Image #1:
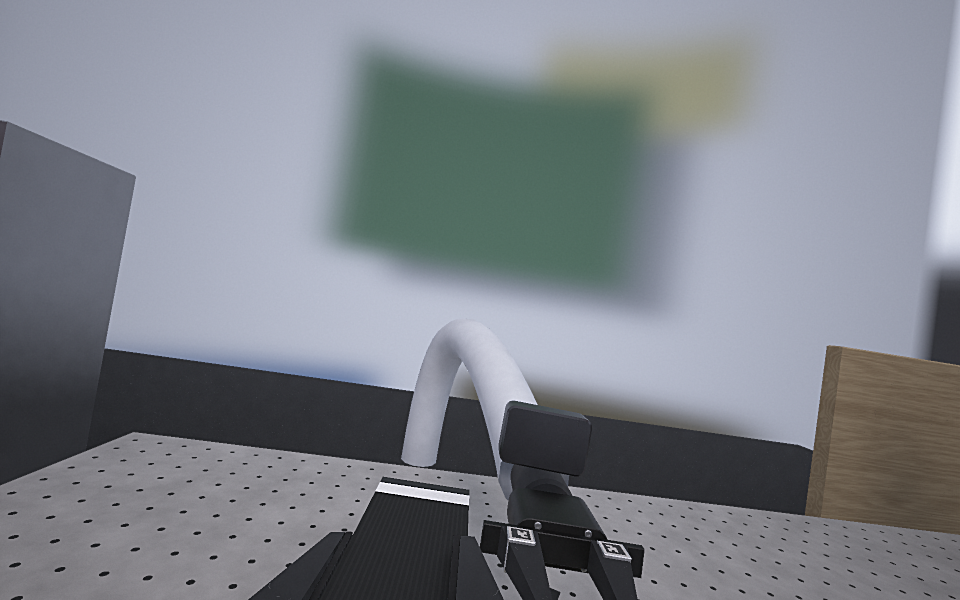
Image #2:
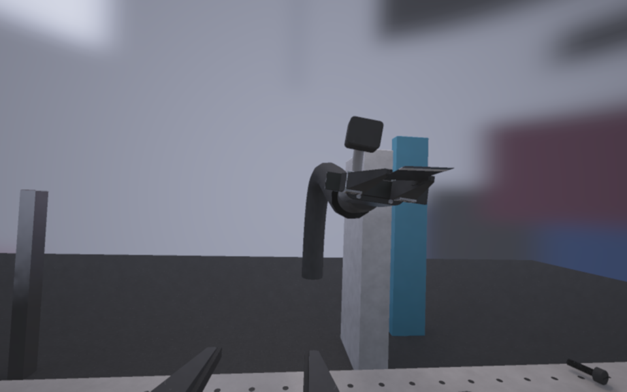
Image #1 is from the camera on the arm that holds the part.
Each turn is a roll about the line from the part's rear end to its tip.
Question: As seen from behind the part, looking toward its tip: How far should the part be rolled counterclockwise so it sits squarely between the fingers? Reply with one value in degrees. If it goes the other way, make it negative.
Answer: 6.8

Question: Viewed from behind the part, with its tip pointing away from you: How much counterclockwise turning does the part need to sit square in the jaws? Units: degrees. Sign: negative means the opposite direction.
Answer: 6.8

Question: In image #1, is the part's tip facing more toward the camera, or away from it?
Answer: Away

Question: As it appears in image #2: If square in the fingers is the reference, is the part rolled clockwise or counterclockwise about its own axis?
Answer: Counterclockwise
